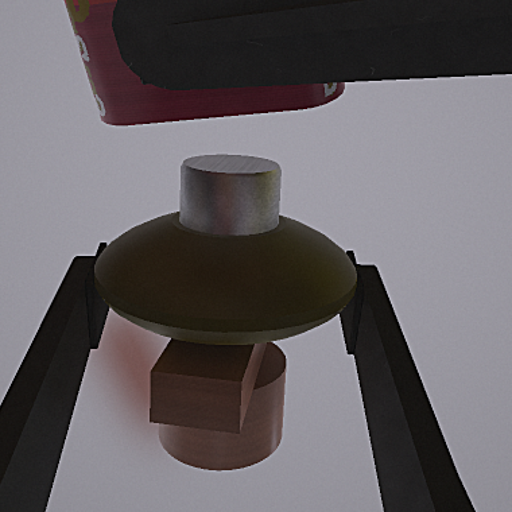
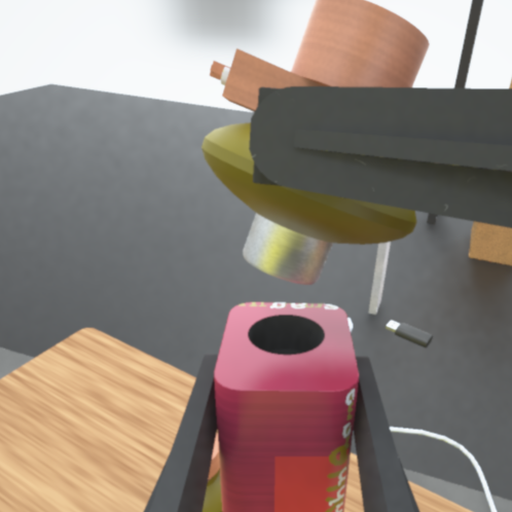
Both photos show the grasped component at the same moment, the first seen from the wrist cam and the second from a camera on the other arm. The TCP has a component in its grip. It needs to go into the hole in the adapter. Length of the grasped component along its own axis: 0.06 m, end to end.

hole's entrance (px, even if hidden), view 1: (212, 78)
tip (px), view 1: (231, 163)
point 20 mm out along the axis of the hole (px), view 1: (232, 171)
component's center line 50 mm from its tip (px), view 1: (222, 388)
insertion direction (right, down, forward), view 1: [-0.15, -0.87, -0.47]
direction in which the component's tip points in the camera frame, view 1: [0.05, -0.98, -0.19]
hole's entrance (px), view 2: (286, 333)
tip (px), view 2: (279, 268)
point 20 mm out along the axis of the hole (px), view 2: (288, 266)
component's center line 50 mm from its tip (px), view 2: (355, 69)
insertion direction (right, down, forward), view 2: [-0.05, 0.89, 0.45]
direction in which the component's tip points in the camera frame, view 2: [-0.36, 0.89, 0.26]
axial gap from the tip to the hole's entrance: 0.0192 m
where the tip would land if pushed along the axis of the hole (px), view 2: (278, 332)
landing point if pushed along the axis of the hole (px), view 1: (213, 74)
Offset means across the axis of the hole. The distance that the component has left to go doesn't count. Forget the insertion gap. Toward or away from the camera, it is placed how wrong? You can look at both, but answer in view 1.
Too far away from the camera
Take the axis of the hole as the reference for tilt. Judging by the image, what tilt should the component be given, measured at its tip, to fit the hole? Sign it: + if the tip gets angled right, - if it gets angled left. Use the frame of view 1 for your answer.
-14°
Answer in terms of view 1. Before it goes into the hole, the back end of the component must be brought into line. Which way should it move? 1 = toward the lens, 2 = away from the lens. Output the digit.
2
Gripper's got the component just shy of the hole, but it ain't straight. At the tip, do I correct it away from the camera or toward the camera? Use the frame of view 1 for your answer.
Toward
